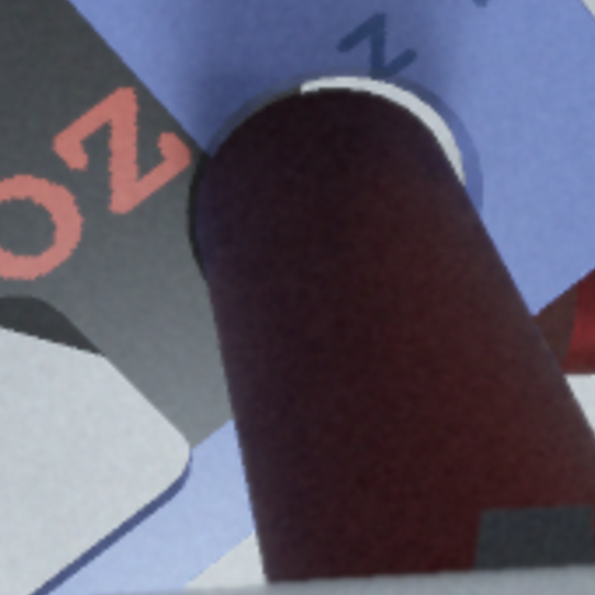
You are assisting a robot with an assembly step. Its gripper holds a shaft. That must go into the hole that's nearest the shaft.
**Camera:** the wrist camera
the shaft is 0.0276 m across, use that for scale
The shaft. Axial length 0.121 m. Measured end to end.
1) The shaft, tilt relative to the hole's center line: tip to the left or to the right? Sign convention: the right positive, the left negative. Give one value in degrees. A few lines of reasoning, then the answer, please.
Tip at [327, 208]
50 mm back along its center line: [422, 475]
If it were straight, that would be at [426, 470]
The difference has a component of 4.9 px to the left
At about 12.61 px/mm, that's 4.9 / 12.61 = 0.4 mm
Its back end leans asin(0.4 / 50) = 0° that way
=> 0
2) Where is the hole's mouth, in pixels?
[338, 206]
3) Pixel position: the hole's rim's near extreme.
[294, 91]
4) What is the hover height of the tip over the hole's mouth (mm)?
1.9 mm
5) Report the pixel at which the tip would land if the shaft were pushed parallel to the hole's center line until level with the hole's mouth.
[324, 200]
